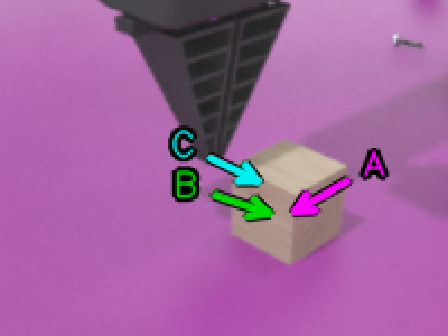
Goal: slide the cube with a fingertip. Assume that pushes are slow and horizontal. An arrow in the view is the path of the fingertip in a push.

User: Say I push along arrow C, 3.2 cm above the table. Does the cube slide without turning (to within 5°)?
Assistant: No.

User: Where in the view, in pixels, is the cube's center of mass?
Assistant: (288, 200)

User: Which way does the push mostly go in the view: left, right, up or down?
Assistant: right

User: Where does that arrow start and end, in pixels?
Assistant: From (210, 158) to (257, 180)
